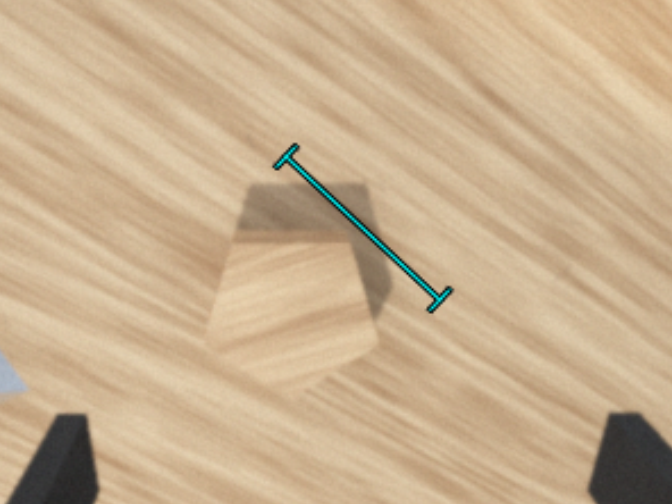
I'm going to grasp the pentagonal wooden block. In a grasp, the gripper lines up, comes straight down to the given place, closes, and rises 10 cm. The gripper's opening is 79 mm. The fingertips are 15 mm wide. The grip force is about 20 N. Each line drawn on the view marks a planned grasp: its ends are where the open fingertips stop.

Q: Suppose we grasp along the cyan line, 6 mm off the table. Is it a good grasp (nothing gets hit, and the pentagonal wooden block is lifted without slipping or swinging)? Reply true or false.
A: false
